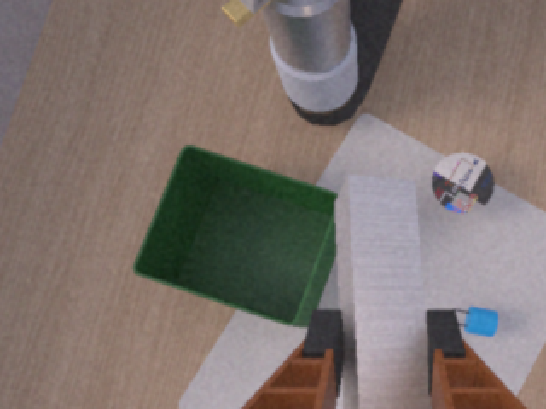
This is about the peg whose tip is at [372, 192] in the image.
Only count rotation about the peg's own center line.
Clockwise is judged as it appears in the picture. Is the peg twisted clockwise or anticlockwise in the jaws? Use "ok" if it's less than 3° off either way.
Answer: Clockwise

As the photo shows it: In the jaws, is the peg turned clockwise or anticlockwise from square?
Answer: Clockwise

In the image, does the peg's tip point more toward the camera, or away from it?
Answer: Away
